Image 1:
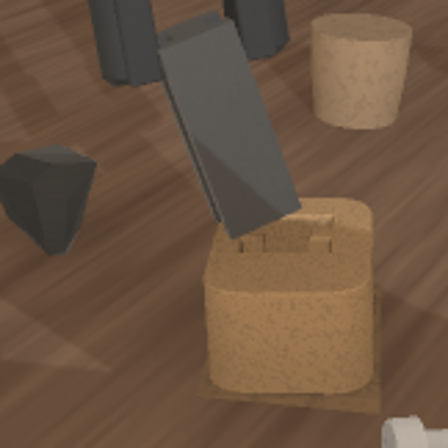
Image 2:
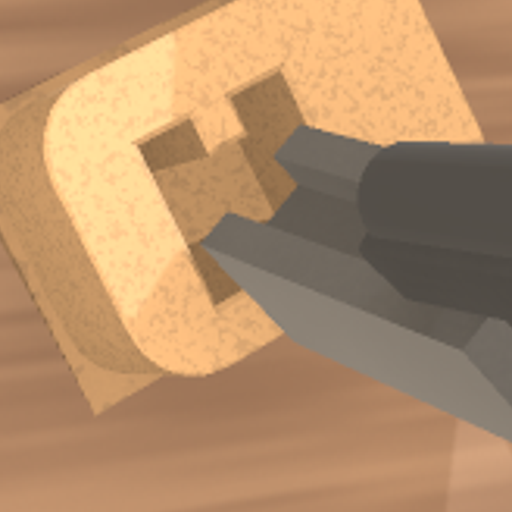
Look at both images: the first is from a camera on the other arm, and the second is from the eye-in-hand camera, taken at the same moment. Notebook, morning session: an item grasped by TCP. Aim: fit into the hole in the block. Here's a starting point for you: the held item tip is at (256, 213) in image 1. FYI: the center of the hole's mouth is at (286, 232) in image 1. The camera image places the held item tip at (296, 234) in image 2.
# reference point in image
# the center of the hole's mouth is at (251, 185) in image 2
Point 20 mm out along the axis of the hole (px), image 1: (283, 150)
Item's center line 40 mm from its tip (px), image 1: (196, 53)
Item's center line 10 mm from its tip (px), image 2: (347, 252)
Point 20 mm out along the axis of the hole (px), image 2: (327, 168)
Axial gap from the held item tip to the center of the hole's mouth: 0.5 cm
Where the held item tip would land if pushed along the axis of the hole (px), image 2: (278, 237)
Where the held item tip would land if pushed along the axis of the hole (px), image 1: (257, 233)
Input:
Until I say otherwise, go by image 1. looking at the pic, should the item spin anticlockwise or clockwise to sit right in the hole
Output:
clockwise
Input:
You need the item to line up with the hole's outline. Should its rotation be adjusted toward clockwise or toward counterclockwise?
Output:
It should be adjusted toward clockwise.
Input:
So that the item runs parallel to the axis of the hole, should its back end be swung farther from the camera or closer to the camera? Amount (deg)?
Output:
Closer, 1°
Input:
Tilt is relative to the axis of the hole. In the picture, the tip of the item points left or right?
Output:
right
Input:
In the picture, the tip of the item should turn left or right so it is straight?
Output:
left
